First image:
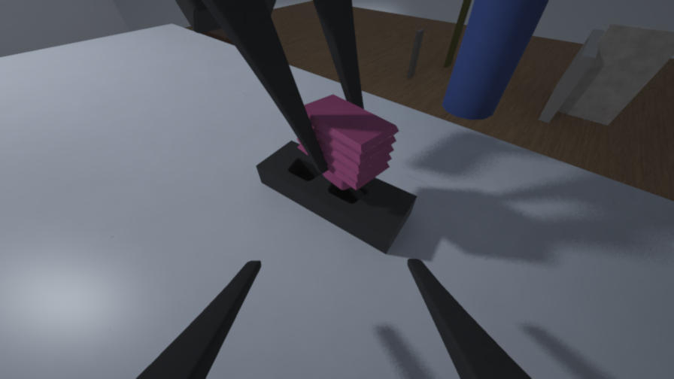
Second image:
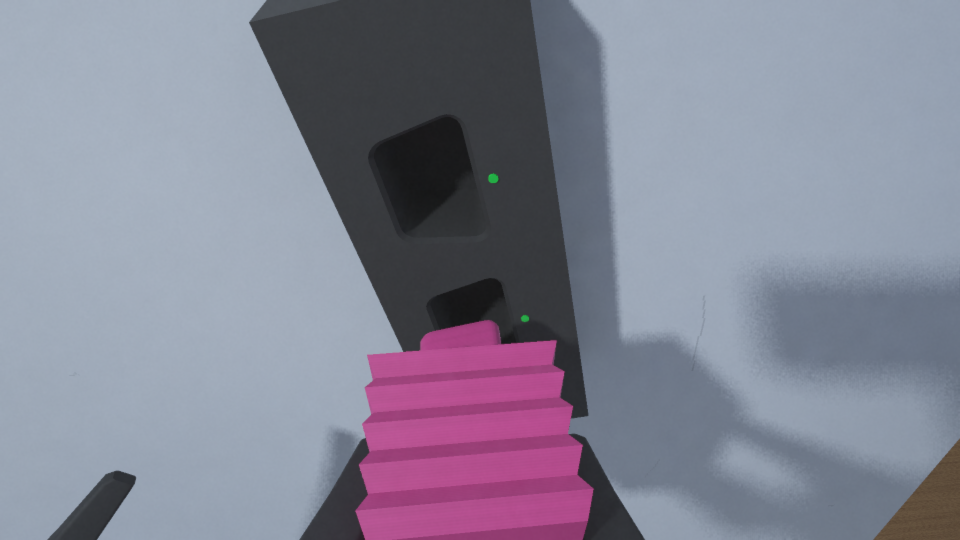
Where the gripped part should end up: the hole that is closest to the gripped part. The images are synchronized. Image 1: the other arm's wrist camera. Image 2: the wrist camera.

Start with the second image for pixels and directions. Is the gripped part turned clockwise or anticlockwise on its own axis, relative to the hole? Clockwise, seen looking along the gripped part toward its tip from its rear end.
Clockwise

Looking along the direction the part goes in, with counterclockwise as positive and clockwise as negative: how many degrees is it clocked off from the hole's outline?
-11°

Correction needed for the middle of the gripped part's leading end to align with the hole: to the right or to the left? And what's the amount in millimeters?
4 mm right

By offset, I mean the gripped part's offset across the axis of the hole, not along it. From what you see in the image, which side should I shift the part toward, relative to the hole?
The right

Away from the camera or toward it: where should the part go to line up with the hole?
Away from it

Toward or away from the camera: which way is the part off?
Toward the camera

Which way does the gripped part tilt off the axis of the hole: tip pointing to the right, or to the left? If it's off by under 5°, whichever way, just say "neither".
neither

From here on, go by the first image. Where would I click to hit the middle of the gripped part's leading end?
[340, 177]

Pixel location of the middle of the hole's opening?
[346, 190]

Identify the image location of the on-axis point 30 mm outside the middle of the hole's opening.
[347, 160]

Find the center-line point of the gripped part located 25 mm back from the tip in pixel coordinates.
[342, 150]

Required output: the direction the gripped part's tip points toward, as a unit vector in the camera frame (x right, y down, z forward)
[-0.04, 0.70, 0.71]

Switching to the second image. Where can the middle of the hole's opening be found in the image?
[474, 326]

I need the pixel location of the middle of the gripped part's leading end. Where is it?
[460, 360]

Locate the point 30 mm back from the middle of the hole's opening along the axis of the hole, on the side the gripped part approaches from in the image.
[478, 430]

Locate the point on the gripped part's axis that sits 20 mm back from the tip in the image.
[467, 437]

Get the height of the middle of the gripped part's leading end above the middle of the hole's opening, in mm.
13

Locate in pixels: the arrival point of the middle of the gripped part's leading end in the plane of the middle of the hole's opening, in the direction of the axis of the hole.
[460, 318]

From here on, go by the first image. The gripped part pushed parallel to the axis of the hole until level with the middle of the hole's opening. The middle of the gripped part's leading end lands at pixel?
[340, 190]
